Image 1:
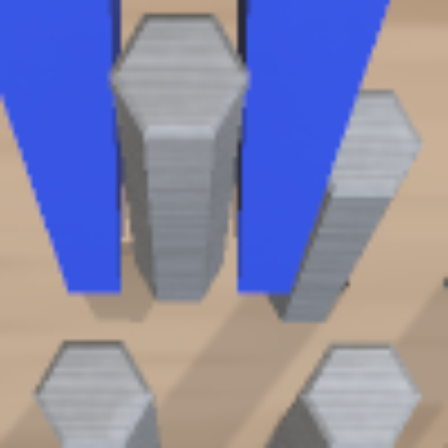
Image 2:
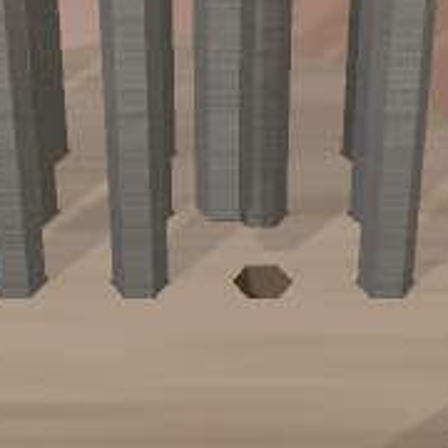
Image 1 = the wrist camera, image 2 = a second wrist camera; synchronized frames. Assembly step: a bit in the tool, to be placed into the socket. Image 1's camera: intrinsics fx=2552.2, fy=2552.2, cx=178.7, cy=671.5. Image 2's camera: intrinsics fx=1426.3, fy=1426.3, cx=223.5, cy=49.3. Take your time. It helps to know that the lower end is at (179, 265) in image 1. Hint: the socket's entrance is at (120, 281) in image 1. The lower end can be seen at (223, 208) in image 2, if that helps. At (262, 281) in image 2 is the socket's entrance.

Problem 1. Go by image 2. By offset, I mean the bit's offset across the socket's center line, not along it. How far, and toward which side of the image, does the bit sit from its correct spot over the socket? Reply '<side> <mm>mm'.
left 4mm
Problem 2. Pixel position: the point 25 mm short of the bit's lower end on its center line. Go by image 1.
(179, 210)
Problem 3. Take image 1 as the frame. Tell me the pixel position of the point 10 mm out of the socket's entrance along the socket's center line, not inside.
(117, 263)
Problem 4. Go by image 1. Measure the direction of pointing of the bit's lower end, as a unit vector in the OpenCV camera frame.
[0.00, -0.04, 1.00]
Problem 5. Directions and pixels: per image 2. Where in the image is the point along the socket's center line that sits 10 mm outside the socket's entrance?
(264, 205)
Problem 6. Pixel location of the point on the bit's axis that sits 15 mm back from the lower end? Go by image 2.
(223, 84)
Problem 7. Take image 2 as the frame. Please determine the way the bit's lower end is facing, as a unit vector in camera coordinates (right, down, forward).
[0.00, 0.86, 0.50]
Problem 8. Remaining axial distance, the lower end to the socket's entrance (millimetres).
10 mm
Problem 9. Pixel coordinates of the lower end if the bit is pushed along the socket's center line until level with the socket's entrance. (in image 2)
(223, 281)
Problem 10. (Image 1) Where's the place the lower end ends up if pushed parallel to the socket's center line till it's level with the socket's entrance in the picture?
(179, 281)
